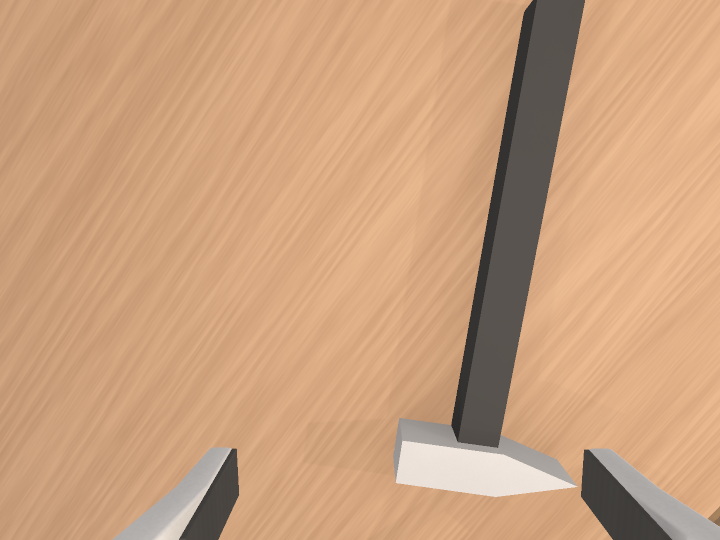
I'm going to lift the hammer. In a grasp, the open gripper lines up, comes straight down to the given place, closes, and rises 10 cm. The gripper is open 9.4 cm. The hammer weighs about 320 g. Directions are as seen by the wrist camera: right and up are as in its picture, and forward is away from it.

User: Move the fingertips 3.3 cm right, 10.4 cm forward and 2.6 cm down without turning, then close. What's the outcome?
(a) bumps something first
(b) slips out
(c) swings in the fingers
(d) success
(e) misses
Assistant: d

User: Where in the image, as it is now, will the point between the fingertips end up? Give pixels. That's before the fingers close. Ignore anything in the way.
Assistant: (447, 425)

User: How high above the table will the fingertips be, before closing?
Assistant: 0.7 cm

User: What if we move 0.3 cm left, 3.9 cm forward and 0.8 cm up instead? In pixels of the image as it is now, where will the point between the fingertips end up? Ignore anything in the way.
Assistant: (387, 398)

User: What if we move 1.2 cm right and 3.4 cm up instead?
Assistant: (450, 346)
